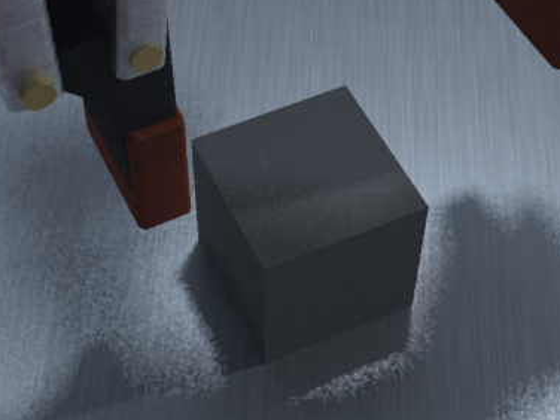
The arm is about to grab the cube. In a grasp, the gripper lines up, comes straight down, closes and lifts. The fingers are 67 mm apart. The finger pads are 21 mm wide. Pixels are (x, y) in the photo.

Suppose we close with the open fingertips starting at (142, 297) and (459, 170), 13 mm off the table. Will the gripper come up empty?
No.
